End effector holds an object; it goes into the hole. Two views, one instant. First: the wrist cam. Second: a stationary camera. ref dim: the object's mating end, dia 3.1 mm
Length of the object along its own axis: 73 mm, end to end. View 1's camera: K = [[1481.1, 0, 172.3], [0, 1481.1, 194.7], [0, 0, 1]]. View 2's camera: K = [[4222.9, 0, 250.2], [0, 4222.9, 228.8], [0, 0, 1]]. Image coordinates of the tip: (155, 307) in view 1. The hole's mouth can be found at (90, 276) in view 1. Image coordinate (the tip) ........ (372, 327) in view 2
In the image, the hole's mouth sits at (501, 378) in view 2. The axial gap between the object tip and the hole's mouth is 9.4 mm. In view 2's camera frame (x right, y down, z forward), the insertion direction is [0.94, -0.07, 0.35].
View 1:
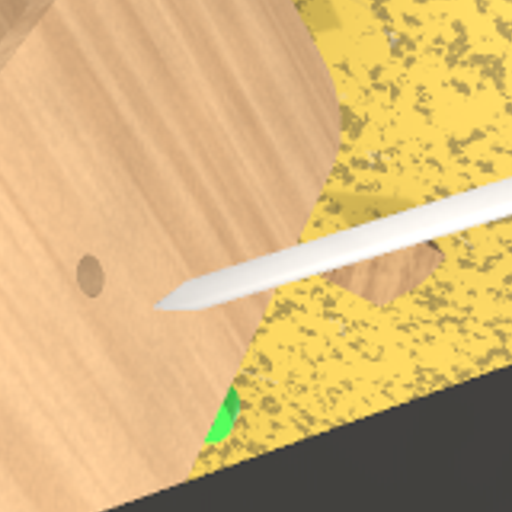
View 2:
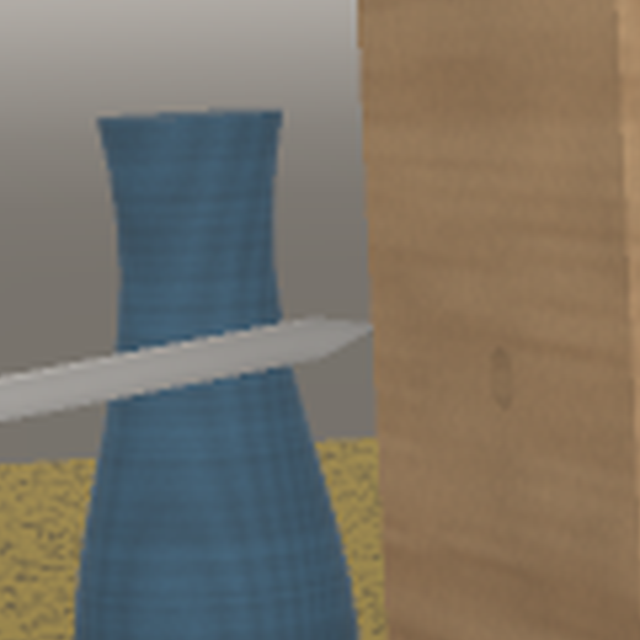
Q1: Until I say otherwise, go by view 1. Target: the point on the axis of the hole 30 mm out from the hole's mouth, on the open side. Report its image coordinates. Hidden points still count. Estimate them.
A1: (338, 232)

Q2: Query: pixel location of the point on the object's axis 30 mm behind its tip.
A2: (420, 224)

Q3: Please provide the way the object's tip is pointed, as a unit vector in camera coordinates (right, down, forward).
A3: [-0.79, 0.29, 0.54]

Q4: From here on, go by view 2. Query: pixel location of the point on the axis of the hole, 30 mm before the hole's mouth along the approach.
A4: (122, 411)

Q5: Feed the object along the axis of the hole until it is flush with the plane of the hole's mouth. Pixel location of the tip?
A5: (488, 317)

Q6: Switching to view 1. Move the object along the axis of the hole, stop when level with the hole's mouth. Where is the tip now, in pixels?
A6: (82, 318)

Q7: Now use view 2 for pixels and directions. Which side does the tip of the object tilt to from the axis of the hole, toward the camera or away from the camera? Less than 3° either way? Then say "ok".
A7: Away

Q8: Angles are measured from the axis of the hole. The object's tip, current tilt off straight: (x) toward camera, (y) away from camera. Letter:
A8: y

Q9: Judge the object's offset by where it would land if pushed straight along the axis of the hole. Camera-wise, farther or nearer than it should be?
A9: Farther

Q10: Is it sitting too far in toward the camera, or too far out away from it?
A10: Too far out away from it

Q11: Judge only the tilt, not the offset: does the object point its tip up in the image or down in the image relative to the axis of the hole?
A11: Up

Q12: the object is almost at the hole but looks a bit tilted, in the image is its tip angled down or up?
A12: its tip is angled up.

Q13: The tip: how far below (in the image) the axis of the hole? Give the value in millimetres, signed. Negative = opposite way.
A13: -4.6

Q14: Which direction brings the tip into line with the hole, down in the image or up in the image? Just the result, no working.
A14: Down
